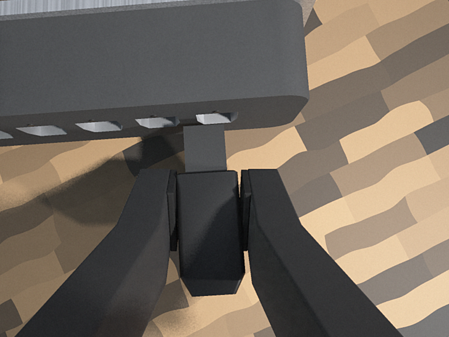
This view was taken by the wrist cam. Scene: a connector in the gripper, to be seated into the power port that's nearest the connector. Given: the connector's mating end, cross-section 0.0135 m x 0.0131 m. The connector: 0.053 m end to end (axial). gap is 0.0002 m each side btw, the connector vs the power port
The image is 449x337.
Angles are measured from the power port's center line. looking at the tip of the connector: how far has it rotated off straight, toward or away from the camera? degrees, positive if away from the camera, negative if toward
+8°

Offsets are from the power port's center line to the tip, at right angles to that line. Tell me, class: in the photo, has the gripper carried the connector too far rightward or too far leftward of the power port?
It has carried it too far leftward.
